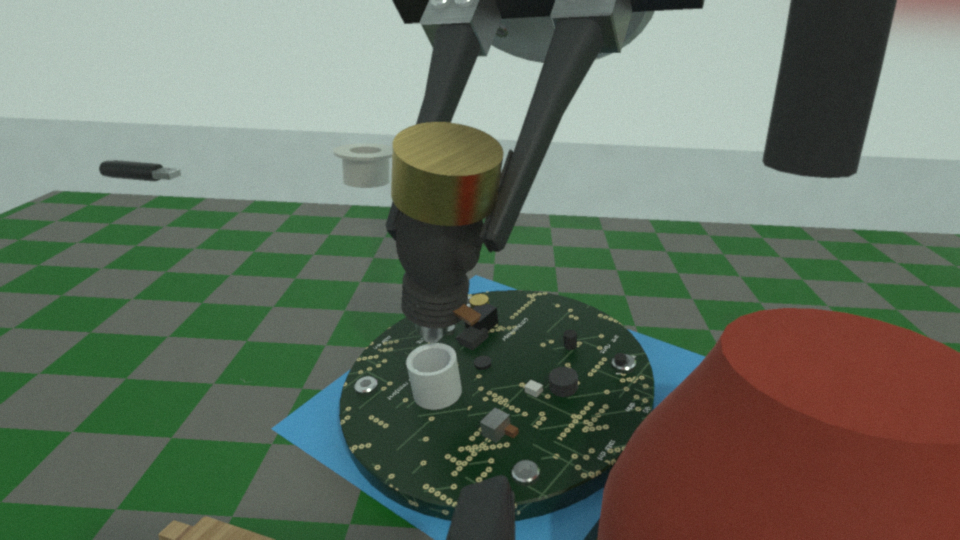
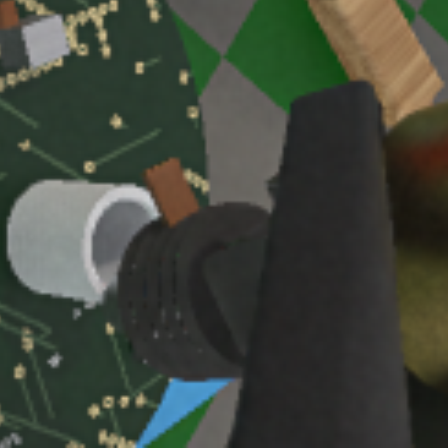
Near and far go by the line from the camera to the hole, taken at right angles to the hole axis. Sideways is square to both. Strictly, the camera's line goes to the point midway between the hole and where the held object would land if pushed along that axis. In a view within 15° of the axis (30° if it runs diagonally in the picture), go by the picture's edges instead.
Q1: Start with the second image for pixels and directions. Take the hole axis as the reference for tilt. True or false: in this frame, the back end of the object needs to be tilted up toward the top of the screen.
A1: False
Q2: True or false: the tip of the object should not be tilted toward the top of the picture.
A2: False
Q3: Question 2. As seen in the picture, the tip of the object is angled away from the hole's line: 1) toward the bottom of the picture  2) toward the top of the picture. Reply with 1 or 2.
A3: 1
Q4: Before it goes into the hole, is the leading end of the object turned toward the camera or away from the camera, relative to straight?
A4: away
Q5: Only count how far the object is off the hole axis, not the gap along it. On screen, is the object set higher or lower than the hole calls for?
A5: lower
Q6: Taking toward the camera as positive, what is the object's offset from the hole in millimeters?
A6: 2.5 mm
